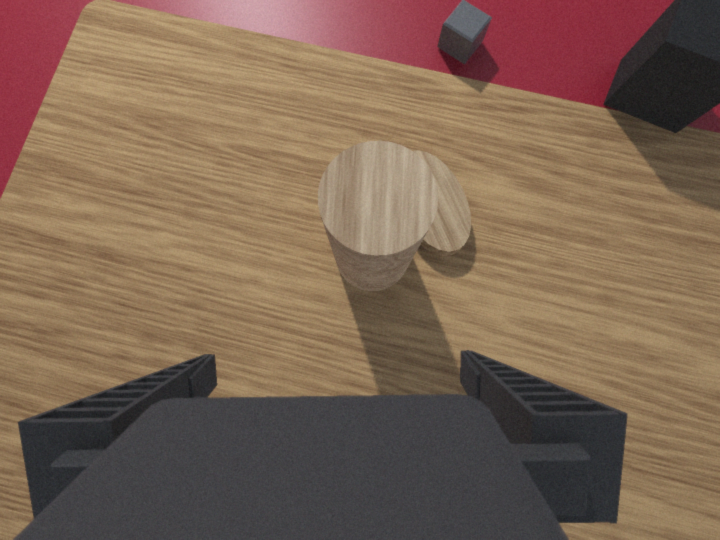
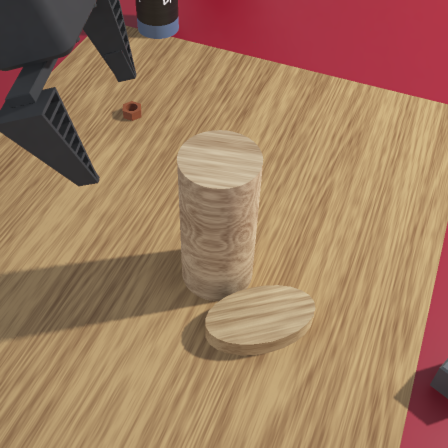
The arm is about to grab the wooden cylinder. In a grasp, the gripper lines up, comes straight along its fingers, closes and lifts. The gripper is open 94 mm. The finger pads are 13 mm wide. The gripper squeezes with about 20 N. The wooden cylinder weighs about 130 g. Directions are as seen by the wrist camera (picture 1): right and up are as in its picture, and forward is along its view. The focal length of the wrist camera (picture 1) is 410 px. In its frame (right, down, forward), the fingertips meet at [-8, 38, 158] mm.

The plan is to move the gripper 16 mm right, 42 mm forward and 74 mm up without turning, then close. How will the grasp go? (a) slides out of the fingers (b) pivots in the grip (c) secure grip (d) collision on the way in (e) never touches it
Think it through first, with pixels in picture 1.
Open fingertips: [278, 197] and [471, 194]
Their height above the table: 85 mm
Way in: clear.
The fingers overlap it by 30 mm from their tips.
Width at the pads: 50 mm
Once gripped, the pads press on it head-on.
Weight: about 130 g
Center of mass: [374, 232]
The pads can hold that.
Answer: c
